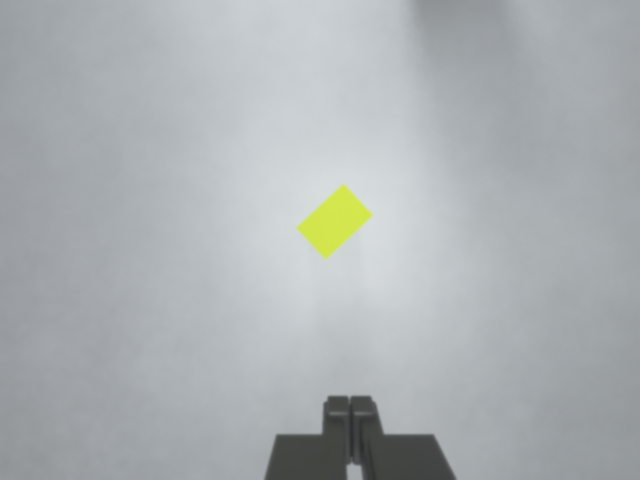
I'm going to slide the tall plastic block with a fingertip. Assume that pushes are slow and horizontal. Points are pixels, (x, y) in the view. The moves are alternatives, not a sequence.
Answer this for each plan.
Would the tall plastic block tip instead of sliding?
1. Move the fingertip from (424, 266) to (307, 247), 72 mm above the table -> Yes
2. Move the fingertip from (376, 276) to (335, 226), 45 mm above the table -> Yes
